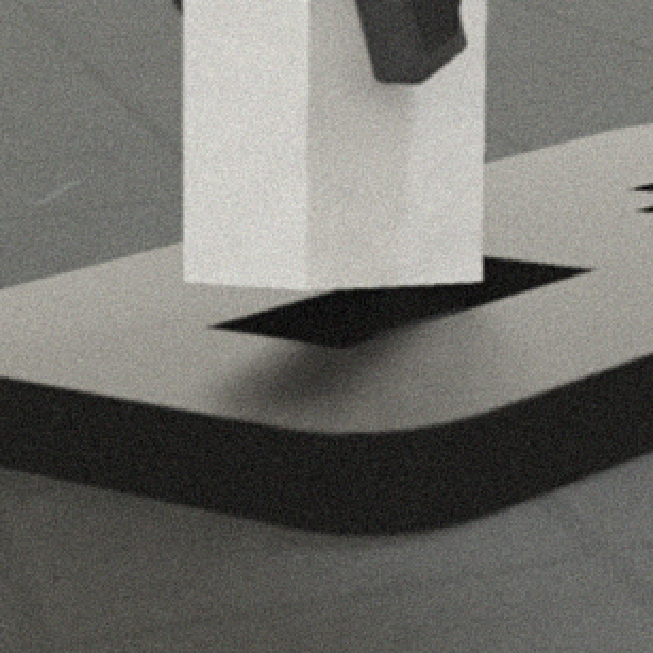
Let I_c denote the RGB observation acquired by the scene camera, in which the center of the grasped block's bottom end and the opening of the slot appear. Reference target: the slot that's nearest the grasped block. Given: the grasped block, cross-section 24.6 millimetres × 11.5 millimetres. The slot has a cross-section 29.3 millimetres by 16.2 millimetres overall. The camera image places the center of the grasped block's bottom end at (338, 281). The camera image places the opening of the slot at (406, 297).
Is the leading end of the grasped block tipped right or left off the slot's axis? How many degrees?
left, 7 degrees
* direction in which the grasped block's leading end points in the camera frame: [-0.04, 0.99, 0.15]
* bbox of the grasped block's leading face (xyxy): [183, 273, 481, 290]
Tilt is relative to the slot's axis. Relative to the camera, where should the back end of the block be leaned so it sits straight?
Toward the camera
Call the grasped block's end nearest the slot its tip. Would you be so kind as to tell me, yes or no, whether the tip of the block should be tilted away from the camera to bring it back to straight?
Yes
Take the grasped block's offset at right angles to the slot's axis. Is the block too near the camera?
Yes
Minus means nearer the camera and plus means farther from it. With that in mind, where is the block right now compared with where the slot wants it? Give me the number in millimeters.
-3.6 mm
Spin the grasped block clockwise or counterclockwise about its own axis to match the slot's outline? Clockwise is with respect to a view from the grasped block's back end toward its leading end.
clockwise
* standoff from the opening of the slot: 2.6 mm
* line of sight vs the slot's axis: 77 degrees
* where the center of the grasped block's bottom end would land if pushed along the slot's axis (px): (341, 313)
